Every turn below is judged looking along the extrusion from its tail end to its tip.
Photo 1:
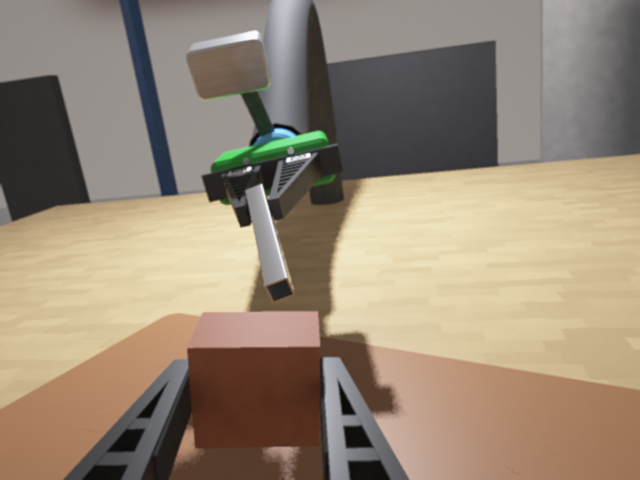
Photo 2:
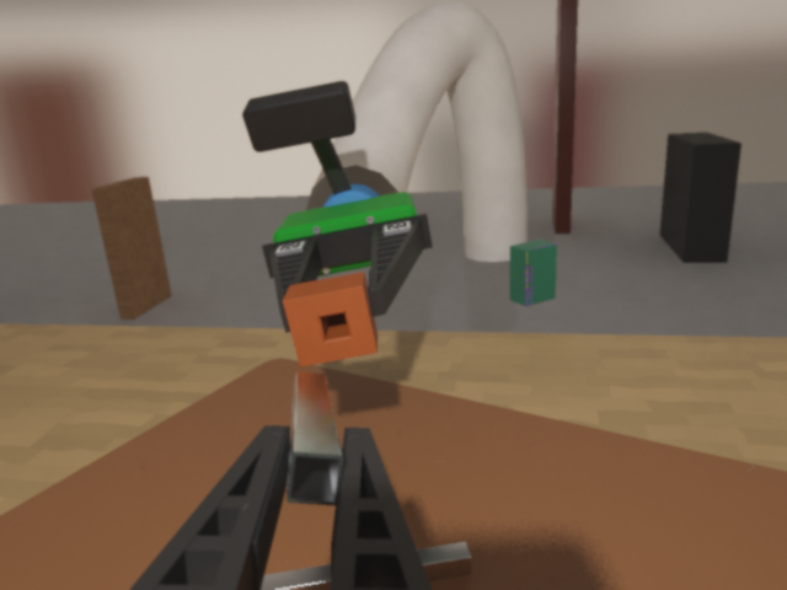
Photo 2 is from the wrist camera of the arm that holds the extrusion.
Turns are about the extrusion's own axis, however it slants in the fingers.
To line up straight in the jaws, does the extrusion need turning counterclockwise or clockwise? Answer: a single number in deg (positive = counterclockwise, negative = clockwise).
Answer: 5
